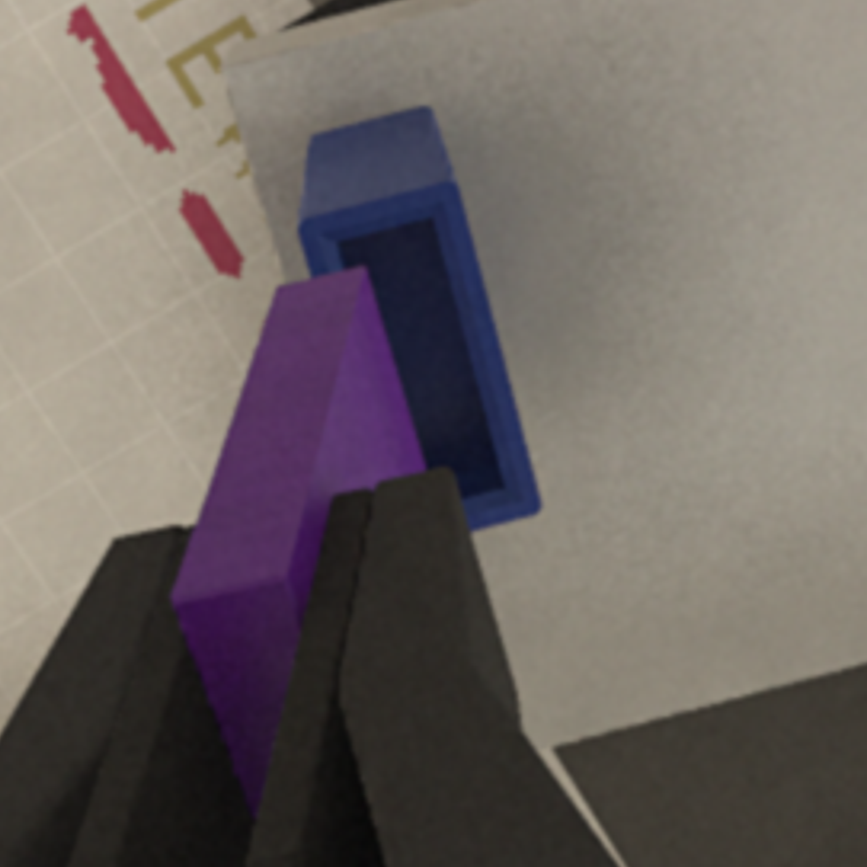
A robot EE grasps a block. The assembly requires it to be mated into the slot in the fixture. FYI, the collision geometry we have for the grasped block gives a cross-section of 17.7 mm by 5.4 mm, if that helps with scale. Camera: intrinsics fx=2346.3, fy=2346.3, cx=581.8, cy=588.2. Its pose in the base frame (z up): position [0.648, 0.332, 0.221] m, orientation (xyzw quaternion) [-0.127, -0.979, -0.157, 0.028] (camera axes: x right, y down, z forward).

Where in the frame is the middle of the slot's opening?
(422,370)

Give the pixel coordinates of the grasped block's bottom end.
(362,408)

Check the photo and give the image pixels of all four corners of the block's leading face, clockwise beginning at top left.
(277,284), (365,264), (443,525), (359,543)

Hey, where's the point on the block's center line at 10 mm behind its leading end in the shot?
(346,480)

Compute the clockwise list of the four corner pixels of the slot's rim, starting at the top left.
(335,244), (433,218), (506,491), (412,516)

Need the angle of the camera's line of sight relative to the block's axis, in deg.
25

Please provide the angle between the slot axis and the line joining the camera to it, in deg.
12

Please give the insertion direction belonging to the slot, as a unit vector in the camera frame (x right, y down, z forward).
[-0.10, -0.30, 0.95]

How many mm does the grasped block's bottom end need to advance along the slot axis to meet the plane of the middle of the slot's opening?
Hard to tell from nearly end-on: probably 3 to 19 mm. A side view would settle it.

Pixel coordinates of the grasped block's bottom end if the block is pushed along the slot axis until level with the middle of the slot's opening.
(361,372)

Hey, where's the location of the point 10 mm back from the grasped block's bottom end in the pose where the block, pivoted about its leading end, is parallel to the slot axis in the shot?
(363,448)

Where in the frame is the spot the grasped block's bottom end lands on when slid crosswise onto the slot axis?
(427,406)

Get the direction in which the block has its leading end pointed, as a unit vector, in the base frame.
[-0.14, -0.16, -0.98]

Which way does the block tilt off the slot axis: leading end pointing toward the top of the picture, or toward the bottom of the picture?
Up

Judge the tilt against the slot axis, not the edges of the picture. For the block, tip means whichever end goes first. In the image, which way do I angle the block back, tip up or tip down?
Tip down

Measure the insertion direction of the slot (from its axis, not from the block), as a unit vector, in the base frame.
[0.00, 0.00, -1.00]

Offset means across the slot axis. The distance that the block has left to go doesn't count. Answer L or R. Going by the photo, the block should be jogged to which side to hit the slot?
R

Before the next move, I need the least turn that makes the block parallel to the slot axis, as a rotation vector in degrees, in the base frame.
[9, -8, 0]

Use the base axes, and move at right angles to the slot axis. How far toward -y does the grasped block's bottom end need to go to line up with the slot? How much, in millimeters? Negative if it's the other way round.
-0.9

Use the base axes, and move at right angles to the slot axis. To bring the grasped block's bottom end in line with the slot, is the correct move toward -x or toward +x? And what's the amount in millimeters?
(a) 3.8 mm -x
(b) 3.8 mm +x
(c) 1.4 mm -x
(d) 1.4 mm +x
a

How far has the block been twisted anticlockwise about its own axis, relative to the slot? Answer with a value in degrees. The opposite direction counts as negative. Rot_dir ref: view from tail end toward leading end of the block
0
